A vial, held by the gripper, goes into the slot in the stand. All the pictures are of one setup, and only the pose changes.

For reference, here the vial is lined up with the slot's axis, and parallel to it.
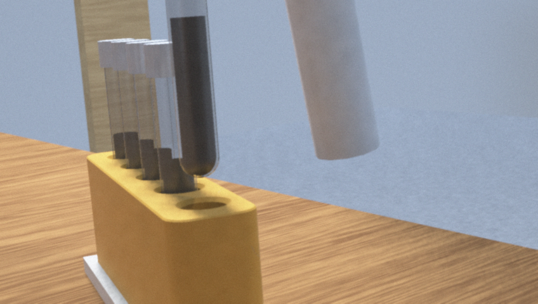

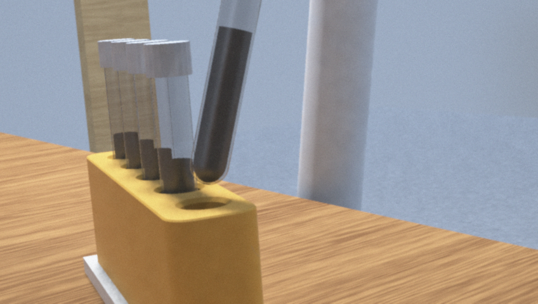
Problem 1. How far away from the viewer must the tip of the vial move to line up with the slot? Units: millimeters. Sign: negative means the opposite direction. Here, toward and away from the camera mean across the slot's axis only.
-5

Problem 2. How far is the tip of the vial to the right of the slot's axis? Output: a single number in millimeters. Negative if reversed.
2

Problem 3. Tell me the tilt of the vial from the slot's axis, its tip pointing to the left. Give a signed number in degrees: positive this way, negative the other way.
15.6

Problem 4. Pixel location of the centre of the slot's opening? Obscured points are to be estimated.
(203, 203)

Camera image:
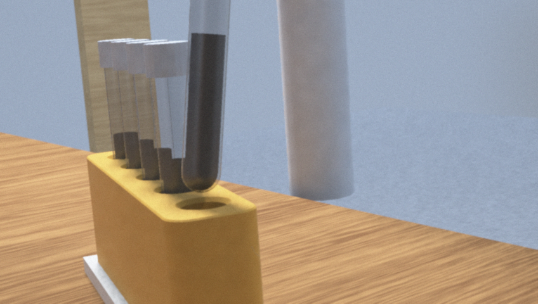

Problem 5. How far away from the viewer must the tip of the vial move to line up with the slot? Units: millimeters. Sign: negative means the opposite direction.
-3

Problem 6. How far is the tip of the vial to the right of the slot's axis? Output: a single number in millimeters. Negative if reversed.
-1

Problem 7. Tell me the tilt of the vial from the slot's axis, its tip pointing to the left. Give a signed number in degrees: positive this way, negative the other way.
7.8

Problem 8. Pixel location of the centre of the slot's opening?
(203, 203)

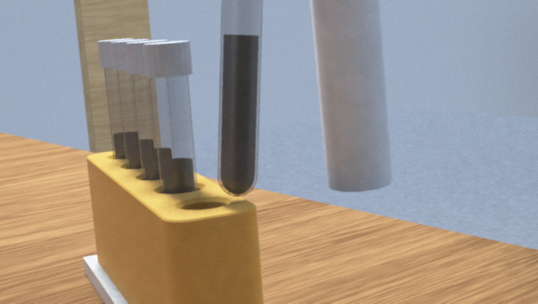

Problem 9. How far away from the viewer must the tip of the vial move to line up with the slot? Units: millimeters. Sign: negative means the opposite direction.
4

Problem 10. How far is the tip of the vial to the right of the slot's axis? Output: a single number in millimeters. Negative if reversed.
14

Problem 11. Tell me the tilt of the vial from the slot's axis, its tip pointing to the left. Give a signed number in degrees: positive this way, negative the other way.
5.9

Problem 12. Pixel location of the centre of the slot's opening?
(203, 203)
